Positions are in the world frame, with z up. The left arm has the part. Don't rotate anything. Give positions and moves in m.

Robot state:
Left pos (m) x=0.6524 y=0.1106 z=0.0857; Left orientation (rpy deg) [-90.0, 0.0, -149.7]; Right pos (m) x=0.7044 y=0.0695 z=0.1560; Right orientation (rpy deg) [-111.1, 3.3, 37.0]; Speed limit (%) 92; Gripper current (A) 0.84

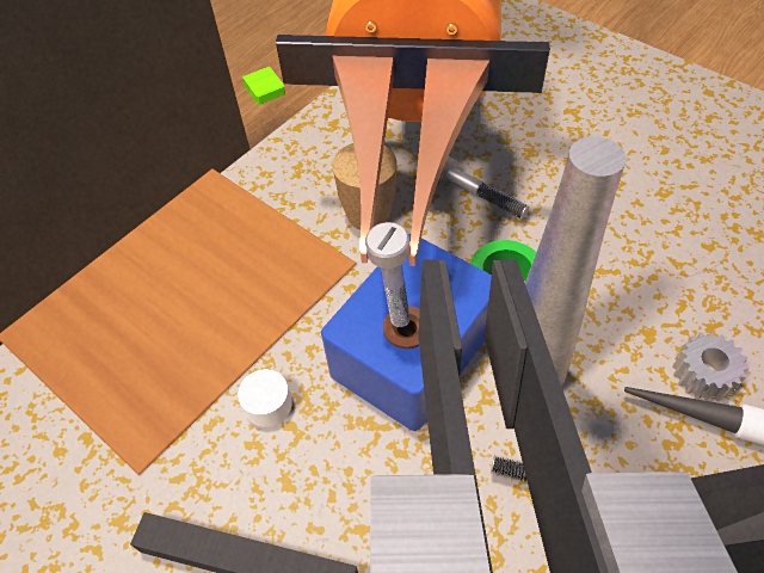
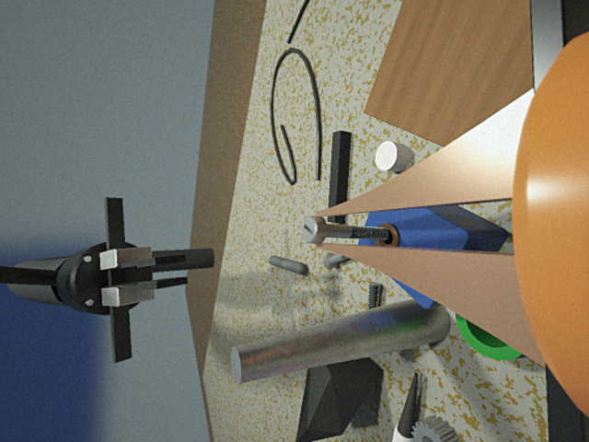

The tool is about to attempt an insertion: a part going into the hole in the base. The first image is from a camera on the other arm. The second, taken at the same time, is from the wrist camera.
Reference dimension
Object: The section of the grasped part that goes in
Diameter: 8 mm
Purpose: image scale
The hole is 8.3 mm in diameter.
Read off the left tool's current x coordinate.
0.6524
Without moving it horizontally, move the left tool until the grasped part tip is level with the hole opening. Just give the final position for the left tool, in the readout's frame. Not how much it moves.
x=0.6524 y=0.1106 z=0.0832
